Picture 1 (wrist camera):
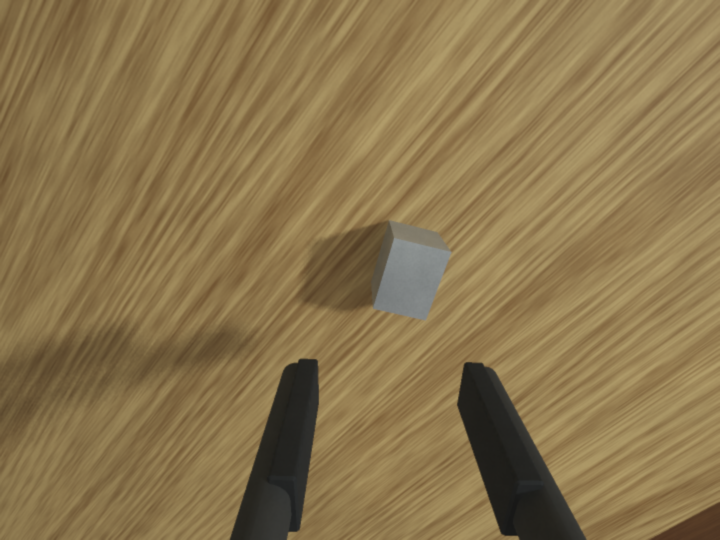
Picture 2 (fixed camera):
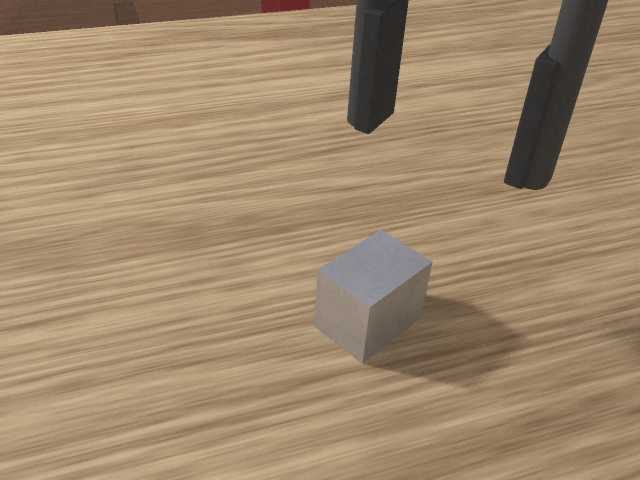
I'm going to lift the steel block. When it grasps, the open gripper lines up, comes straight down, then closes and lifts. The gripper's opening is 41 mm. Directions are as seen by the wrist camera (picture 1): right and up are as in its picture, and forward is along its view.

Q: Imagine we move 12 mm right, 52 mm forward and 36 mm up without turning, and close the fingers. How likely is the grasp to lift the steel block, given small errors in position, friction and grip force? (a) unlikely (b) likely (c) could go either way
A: b

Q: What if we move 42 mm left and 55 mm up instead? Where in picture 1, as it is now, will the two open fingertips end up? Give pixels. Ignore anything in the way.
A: [174, 192] and [315, 195]

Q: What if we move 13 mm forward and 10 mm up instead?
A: [323, 337] and [448, 340]

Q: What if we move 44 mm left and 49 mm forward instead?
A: [229, 344] and [324, 346]

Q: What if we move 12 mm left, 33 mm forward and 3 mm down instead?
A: [296, 362] and [403, 365]

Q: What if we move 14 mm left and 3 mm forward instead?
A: [273, 377] and [409, 380]

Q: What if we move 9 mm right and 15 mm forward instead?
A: [351, 366] and [473, 369]

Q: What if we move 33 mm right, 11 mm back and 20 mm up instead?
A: [442, 318] and [600, 322]

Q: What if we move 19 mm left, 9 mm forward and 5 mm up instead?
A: [262, 355] and [391, 358]
